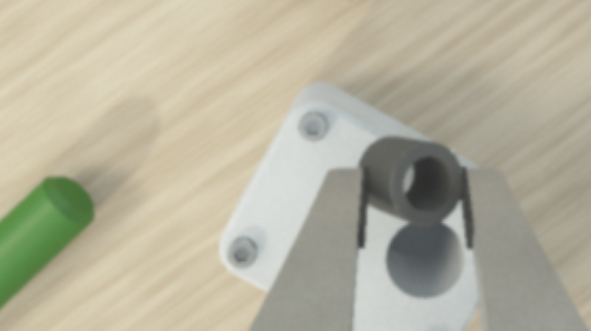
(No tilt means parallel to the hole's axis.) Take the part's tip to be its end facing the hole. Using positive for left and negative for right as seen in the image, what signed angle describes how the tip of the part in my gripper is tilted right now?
21°

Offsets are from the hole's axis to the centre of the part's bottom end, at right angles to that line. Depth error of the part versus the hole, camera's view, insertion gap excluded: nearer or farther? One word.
nearer

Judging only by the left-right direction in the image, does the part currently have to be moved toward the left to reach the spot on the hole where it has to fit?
No

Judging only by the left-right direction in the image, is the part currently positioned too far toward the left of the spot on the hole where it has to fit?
Yes
